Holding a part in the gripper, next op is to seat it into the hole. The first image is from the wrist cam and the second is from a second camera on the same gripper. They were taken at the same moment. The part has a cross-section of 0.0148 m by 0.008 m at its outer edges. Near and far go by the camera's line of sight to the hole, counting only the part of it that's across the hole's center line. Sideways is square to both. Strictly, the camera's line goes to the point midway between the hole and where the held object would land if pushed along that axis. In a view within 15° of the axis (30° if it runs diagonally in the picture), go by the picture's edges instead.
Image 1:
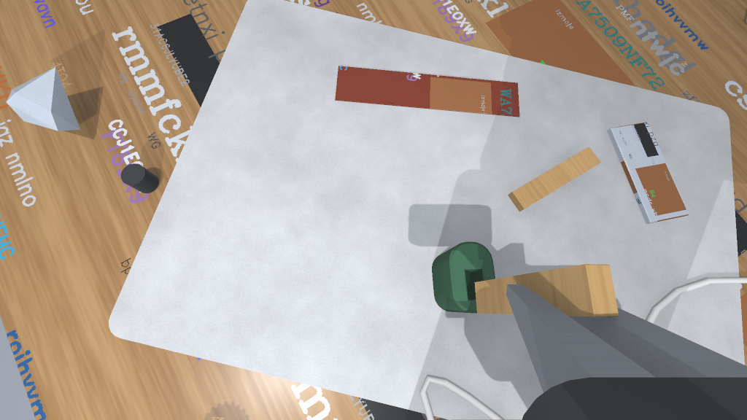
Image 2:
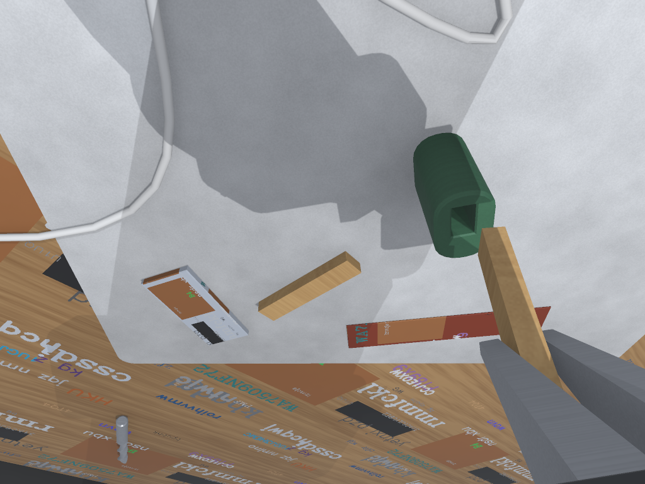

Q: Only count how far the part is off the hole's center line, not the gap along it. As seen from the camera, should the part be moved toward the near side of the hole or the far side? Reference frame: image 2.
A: far

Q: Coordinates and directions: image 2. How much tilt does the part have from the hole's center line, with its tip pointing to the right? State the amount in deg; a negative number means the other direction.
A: 5

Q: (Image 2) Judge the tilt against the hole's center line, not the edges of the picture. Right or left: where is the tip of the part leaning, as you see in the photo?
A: right
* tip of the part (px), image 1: (483, 297)
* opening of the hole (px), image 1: (475, 284)
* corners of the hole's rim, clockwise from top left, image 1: (465, 269), (482, 268), (486, 299), (468, 300)
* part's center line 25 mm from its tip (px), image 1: (510, 295)
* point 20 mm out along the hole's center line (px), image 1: (489, 281)
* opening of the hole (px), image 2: (463, 221)
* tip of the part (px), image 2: (490, 240)
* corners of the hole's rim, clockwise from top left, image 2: (451, 209), (476, 204), (474, 233), (451, 237)
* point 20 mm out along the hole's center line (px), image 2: (478, 256)
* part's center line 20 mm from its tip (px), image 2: (503, 282)
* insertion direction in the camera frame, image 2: [-0.04, -0.71, 0.70]
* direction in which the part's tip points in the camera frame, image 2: [0.06, -0.73, 0.69]
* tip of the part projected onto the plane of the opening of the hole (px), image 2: (474, 206)
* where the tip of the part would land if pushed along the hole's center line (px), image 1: (469, 298)
